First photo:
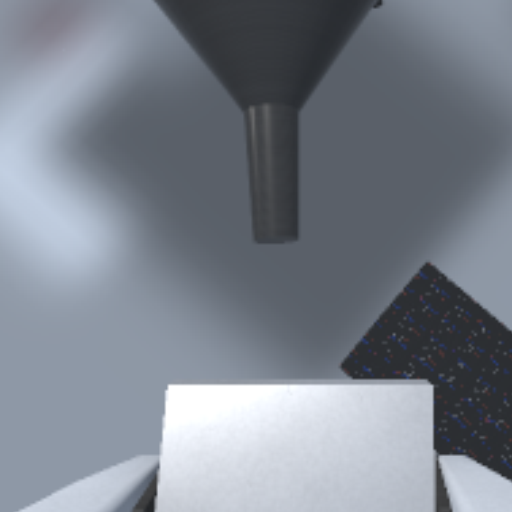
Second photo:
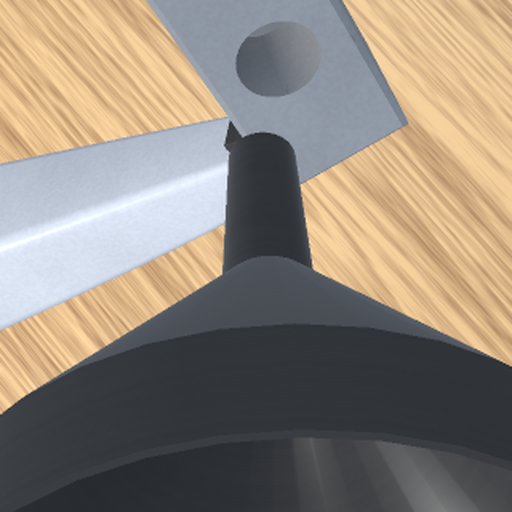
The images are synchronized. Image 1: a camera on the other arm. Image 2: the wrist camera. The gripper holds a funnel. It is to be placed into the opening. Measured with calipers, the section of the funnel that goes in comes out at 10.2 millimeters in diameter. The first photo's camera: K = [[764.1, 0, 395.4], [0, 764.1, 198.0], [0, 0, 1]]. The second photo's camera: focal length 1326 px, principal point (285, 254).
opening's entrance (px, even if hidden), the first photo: (301, 386)
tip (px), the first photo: (276, 240)
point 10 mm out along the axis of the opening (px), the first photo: (304, 329)
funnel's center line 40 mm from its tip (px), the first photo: (268, 29)
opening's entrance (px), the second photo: (278, 59)
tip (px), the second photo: (262, 159)
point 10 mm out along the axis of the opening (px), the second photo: (295, 99)
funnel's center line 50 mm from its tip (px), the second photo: (278, 483)
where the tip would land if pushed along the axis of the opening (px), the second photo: (223, 54)
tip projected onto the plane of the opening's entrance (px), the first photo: (268, 382)
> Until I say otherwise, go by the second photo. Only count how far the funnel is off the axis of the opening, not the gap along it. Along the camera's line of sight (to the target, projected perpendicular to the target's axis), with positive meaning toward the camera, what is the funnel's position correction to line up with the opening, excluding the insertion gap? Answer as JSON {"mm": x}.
{"mm": -4.1}
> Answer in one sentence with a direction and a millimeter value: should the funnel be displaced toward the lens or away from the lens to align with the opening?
It should be displaced 4.1 mm away from the lens.
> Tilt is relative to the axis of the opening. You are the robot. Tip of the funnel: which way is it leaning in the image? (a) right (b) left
a
